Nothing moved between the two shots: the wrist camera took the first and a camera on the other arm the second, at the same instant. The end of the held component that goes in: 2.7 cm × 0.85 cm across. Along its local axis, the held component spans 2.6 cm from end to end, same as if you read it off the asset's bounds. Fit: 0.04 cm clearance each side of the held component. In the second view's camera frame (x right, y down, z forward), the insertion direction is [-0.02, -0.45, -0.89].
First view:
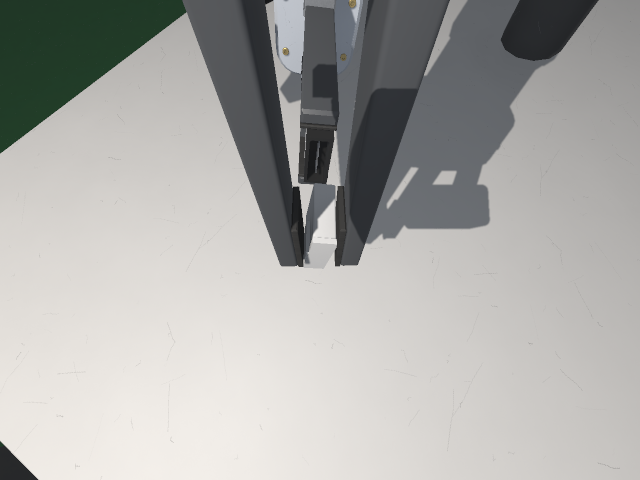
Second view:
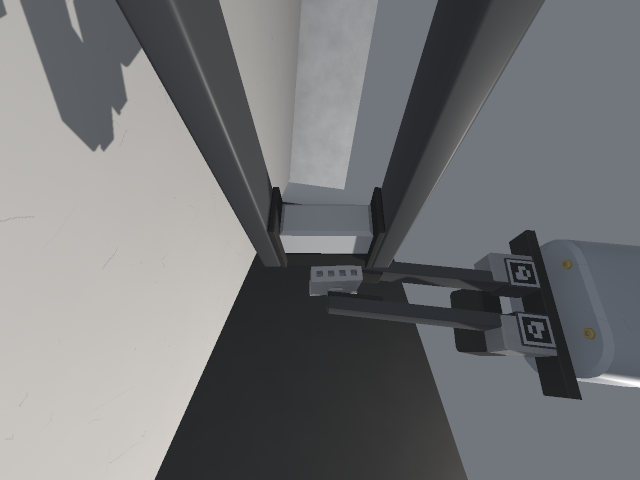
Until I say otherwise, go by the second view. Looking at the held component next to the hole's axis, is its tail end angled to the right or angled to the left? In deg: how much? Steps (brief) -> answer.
Leading end at (336, 273)
20 mm back along its center line: (333, 284)
If it were straight, that would be at (335, 284)
The difference has a component of 1.8 px to the left
At about 1.7 px/mm, that's 1.8 / 1.7 = 1.1 mm
Its tail end leans asin(1.1 / 20) = 3° that way, so its leading end points to the right
So: 3 degrees left
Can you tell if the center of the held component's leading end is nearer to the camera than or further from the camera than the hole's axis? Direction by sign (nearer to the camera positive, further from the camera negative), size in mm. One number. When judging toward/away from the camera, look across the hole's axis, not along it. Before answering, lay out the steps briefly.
The second view: leading end at (336, 273), hole at (326, 251)
The first view: leading end at (319, 201), hole at (317, 162)
Let g be the gap along the axis, d the offset away from the second view's camera, and s the offset to the right in the second view
s ≈ 5.7 mm
In the second view it looks 11.0 mm out along the axis: 0.41 g - 0.91 d + 0.05 s = 11.0
In the first view it looks 16.2 mm out along the axis: 0.73 g + 0.02 d - 0.68 s = 16.2
Solving: g = 27.5 mm, d = 0.6 mm
So: -0.6
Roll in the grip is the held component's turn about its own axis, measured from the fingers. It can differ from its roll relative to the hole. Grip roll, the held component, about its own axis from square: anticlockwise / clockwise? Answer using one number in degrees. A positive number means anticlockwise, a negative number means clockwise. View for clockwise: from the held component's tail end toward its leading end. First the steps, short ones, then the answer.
Across its leading end, its midline runs from (311, 274) to (362, 272)
Square in the fingers, that would run from (311, 270) to (362, 276)
So it's rolled about 10° clockwise
So: -10
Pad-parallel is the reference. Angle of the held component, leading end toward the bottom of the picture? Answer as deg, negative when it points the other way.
-1
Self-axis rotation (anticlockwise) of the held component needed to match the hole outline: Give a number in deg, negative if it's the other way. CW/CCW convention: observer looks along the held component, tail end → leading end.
4
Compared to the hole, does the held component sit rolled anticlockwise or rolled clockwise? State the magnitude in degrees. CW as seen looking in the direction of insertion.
4 degrees clockwise
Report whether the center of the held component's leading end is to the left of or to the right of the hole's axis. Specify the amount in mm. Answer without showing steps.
5.7 mm right
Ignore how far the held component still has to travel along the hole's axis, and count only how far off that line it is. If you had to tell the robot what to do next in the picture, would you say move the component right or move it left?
I'd say move it left.
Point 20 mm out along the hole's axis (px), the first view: (317, 195)
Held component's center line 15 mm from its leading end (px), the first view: (319, 233)
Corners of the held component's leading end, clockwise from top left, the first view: (314, 182), (335, 184), (323, 217), (305, 215)
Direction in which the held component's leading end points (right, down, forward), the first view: [0.01, -0.92, 0.40]
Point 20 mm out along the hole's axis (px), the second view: (325, 268)
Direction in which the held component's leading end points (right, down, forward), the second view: [0.04, -0.45, -0.89]
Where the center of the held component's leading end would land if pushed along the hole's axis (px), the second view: (339, 251)
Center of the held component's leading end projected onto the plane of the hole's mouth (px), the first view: (319, 154)
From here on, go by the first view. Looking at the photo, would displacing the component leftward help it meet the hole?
Yes
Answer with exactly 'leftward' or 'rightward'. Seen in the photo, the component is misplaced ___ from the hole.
rightward
